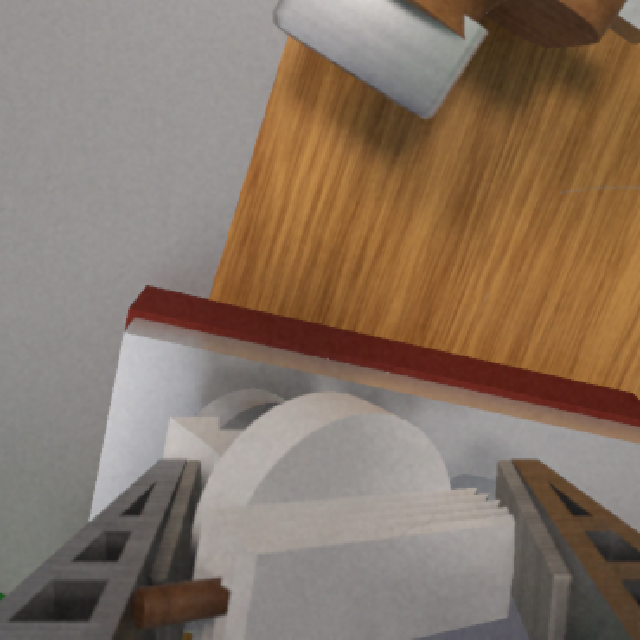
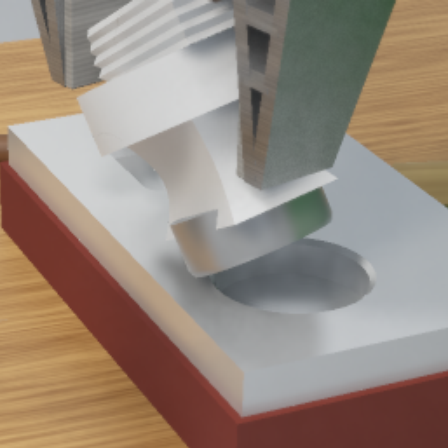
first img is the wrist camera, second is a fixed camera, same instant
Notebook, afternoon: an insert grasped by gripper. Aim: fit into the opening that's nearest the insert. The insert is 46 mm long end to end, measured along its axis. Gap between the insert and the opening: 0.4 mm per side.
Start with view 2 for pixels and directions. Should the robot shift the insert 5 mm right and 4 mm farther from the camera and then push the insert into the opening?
Not yet. Swing the insert's back end 25.0 deg right and 21.1 deg closer to the camera, pivoting on its leading end. Then make that move, and slide it straight in.
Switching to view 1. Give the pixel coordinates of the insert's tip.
(238, 457)
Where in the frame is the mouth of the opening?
(241, 470)
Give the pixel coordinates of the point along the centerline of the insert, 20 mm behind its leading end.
(293, 503)
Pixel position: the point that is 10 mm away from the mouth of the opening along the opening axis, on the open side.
(236, 501)
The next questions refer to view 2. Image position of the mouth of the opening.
(292, 273)
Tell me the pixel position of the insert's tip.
(263, 248)
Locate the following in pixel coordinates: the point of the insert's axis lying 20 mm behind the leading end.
(217, 138)
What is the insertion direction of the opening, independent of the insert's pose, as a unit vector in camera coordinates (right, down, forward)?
[0.01, 0.85, 0.52]
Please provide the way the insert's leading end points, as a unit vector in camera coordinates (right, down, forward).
[0.39, 0.91, 0.12]
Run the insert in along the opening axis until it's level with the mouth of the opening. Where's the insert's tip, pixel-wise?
(261, 284)
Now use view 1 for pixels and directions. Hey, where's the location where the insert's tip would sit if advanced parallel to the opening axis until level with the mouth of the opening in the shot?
(242, 438)
